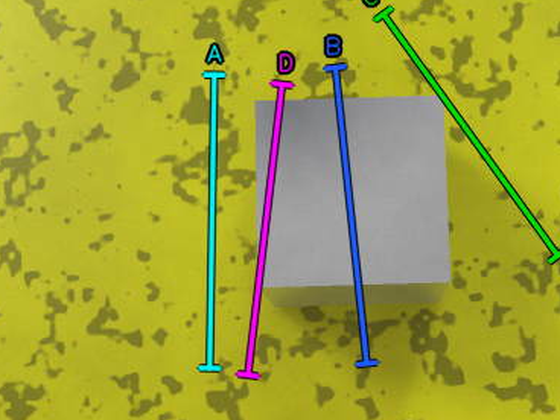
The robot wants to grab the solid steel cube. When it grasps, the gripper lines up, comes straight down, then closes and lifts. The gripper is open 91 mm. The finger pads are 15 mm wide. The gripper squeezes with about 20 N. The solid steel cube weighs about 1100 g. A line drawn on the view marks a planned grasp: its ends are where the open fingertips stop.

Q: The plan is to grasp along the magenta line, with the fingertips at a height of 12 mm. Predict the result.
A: It slips out as the fingers close.
